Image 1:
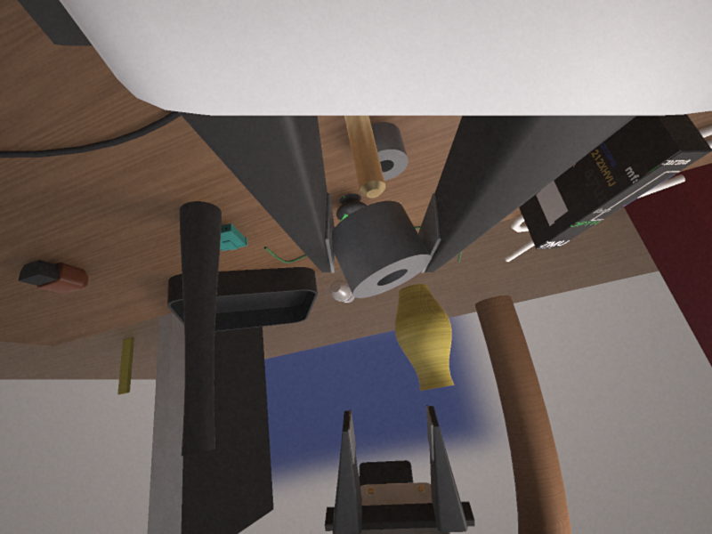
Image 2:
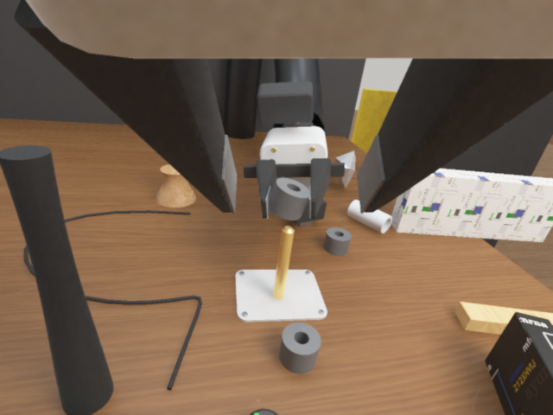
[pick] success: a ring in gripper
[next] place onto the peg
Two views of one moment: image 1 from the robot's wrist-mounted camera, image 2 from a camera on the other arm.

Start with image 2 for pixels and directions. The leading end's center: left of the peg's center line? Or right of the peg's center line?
left

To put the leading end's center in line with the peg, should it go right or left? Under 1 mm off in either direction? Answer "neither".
right

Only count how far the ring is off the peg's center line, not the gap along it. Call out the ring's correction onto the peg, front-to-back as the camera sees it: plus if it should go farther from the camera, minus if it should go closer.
-2.1 mm

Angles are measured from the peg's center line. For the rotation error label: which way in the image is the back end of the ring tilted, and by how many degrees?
Right, 14°

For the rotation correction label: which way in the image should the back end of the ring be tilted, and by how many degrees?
Left, 14°

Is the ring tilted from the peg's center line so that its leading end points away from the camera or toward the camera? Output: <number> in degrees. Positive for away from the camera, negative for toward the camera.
1
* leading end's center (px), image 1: (366, 226)
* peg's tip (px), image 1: (373, 193)
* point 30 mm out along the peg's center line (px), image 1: (391, 274)
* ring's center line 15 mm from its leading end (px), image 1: (386, 266)
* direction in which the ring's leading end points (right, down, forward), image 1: [-0.40, -0.86, 0.33]
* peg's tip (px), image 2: (288, 227)
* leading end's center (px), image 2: (284, 209)
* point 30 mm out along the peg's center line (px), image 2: (293, 191)
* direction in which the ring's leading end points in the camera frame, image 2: [-0.35, 0.81, 0.47]
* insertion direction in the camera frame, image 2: [-0.11, 0.88, 0.46]
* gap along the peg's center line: 13.3 mm
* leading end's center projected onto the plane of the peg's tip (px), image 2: (281, 225)
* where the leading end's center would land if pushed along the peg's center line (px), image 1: (359, 192)

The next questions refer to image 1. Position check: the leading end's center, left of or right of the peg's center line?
left

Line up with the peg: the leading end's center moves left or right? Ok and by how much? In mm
right, 4.6 mm
